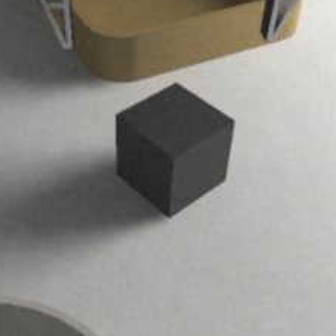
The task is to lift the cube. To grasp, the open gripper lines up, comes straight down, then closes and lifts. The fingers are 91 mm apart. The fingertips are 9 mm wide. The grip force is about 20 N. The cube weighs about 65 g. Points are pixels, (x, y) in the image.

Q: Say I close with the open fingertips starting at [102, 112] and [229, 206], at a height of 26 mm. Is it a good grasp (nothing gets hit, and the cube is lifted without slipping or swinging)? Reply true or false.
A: true
